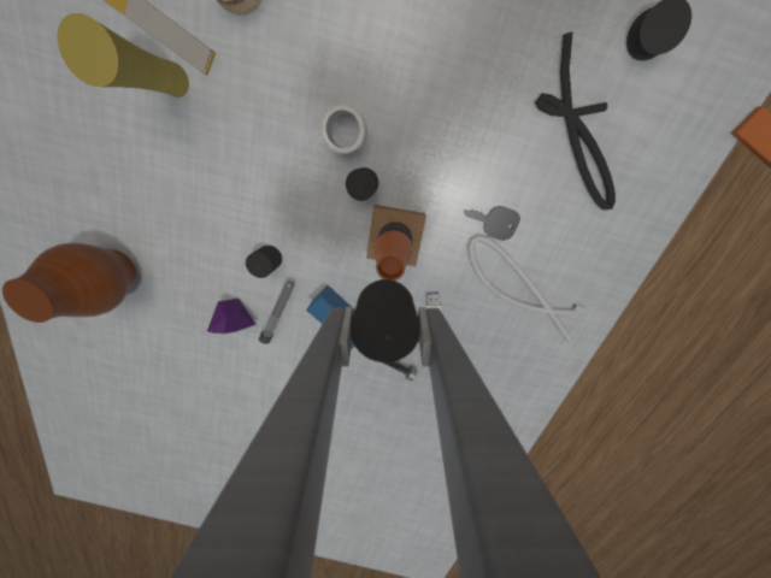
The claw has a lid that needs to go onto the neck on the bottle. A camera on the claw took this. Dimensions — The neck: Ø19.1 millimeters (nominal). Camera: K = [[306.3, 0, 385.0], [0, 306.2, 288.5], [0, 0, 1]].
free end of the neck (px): (390, 267)
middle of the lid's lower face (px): (385, 306)
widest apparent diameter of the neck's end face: 30 px
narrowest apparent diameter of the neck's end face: 28 px
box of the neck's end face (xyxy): [375, 253, 405, 281]
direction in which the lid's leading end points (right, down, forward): [0.00, -0.29, 0.96]
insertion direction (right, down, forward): [0.07, -0.40, 0.92]
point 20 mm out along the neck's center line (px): (388, 279)
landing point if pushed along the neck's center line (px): (392, 258)

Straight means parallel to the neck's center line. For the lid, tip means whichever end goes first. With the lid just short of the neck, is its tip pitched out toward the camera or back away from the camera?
Back away from the camera

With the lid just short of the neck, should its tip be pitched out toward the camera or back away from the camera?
Out toward the camera

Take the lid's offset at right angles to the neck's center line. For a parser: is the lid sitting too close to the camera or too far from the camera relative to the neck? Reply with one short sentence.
It is too close to the camera.

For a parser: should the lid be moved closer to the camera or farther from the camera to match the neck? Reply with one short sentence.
It should be moved farther from the camera.

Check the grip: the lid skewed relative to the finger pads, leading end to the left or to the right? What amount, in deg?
0.0°
